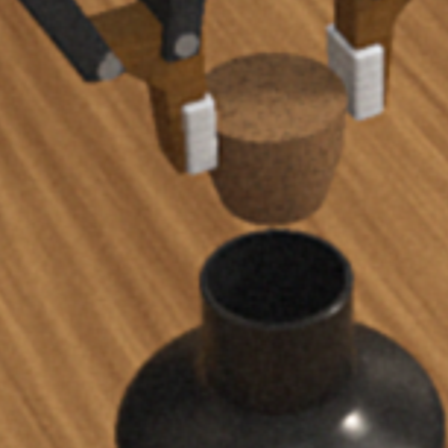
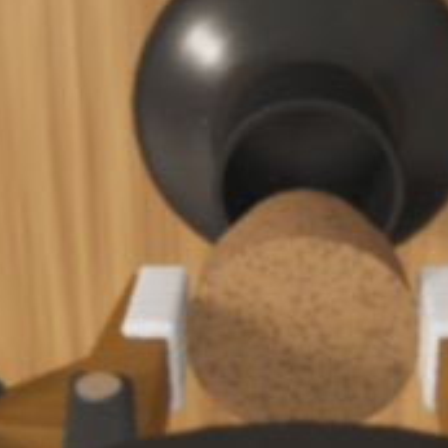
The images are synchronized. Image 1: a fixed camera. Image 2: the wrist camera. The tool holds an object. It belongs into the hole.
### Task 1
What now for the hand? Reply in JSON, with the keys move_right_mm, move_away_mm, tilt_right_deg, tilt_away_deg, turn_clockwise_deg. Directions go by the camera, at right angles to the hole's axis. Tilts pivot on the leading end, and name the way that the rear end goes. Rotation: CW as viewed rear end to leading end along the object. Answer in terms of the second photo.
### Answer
{"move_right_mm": 0.7, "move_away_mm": -1.8, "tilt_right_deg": 0, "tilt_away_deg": -2, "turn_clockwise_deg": 0}
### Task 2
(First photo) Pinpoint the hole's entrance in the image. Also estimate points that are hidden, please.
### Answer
(276, 276)
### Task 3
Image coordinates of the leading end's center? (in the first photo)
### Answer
(273, 193)
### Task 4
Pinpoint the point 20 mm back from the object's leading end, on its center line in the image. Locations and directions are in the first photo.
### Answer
(270, 109)
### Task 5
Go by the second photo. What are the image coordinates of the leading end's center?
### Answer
(304, 256)
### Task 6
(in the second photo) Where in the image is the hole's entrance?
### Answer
(308, 192)
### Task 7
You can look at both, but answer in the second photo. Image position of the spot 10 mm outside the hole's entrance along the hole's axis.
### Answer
(308, 217)
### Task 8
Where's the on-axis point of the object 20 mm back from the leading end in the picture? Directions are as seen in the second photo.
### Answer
(303, 330)
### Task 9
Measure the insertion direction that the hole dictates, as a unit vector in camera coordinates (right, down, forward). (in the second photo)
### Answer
[0.00, -0.30, 0.95]
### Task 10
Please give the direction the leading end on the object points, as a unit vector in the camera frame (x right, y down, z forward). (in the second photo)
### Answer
[0.01, -0.33, 0.94]
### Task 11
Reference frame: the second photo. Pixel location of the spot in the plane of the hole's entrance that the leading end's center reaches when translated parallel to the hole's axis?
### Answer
(303, 202)
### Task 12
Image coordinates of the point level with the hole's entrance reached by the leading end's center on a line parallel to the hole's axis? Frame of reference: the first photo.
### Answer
(275, 270)
